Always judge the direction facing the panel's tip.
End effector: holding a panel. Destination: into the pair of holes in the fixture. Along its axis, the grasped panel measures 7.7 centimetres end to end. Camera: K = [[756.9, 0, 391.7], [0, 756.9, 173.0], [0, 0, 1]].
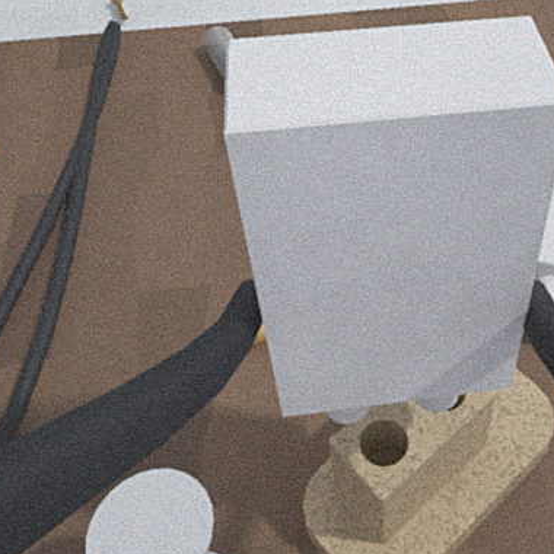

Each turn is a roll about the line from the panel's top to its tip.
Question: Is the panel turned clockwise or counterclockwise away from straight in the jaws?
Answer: clockwise
